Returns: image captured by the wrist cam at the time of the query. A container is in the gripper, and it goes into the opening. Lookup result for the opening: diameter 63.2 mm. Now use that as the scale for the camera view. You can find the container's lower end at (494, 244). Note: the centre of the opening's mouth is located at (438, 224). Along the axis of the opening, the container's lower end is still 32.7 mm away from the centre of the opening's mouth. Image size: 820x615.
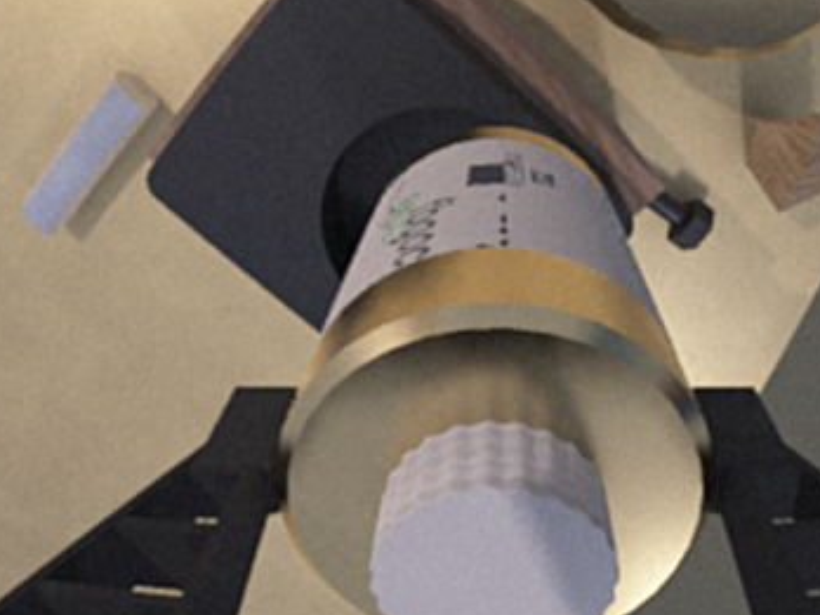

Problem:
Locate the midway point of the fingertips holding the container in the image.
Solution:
(494, 411)
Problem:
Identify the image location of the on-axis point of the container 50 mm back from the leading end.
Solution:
(494, 351)
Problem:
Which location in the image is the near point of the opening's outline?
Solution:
(449, 107)
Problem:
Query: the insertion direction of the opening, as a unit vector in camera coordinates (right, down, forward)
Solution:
[0.00, -0.43, 0.90]
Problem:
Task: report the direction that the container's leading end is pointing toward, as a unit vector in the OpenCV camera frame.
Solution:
[0.00, -0.43, 0.90]
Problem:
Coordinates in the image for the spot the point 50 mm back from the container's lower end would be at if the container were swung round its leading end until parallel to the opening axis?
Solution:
(494, 351)
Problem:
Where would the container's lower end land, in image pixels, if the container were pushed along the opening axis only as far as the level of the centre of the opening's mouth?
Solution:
(494, 200)
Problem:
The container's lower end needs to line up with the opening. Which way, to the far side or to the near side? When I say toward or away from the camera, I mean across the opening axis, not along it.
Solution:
Far side
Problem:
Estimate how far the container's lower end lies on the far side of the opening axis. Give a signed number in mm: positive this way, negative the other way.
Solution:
-8.2
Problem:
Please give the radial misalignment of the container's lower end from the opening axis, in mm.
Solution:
16.3 mm
